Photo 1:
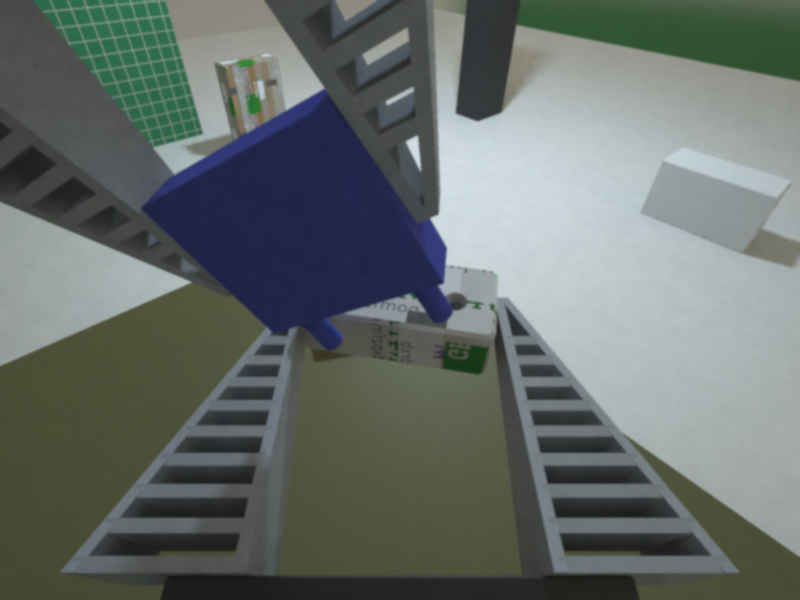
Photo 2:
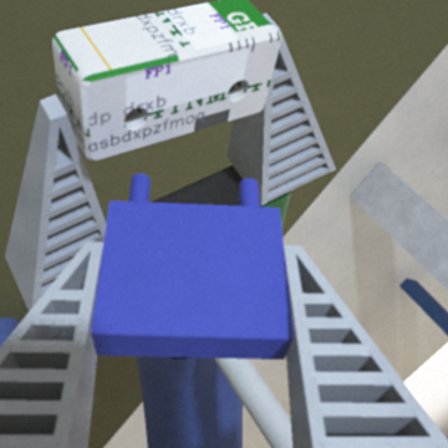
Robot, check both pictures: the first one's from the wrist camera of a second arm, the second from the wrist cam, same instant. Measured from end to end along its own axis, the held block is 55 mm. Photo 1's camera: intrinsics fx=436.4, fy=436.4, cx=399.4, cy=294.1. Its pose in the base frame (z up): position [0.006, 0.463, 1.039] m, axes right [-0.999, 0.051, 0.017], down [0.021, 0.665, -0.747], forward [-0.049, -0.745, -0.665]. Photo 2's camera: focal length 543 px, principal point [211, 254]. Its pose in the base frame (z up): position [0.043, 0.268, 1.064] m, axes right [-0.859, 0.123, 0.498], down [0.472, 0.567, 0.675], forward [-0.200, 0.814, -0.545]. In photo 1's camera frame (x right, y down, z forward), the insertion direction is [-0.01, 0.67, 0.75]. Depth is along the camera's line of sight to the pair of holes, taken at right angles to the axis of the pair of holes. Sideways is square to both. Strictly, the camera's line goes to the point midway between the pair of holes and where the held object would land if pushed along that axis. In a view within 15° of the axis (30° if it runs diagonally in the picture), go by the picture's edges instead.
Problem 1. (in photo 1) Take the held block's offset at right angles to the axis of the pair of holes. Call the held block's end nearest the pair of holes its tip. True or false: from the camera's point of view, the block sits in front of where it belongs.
True
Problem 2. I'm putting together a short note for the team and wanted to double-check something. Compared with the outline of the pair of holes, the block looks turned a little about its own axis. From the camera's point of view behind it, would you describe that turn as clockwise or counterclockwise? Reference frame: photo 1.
Counterclockwise
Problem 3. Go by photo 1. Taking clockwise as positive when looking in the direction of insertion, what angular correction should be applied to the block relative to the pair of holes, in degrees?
3°
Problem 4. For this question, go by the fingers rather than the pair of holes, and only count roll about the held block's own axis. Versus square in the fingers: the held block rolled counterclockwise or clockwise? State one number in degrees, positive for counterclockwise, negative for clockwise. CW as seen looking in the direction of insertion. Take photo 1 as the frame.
-2
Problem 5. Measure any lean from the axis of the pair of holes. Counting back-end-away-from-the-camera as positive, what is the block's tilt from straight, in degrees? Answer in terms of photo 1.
7 degrees
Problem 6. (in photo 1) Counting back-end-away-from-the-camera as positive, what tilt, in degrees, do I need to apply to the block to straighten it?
-7 degrees
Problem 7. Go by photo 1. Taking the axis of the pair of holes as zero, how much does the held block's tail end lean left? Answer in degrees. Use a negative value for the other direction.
29
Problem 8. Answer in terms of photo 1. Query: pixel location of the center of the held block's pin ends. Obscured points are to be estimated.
[385, 330]
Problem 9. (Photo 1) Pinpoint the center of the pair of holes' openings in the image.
[402, 293]
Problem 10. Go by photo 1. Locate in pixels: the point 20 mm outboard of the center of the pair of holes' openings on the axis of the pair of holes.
[403, 243]
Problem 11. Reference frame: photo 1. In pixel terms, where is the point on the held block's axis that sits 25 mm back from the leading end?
[329, 261]
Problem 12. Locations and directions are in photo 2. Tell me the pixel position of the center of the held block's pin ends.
[195, 181]
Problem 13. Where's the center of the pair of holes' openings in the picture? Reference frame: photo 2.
[189, 104]
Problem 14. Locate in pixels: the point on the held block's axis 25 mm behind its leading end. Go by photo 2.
[194, 248]
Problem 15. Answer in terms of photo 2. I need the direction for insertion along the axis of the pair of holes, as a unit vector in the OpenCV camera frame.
[-0.50, -0.74, 0.45]
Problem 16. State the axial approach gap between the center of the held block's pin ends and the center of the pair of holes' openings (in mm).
9.3
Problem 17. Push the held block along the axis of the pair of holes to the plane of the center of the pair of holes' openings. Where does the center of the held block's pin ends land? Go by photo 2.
[180, 160]
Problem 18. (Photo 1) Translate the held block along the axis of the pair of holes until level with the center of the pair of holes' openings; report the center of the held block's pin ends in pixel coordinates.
[386, 351]
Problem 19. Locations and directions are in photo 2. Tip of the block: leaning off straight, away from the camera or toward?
Away
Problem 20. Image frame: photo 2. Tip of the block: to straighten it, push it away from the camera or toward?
Toward
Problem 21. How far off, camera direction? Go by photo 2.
17.7 mm too far from the camera.
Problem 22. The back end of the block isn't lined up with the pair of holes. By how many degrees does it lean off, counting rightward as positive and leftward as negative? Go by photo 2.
-25°
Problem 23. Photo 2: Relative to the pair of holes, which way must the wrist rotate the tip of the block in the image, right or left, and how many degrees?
Left, 25 degrees
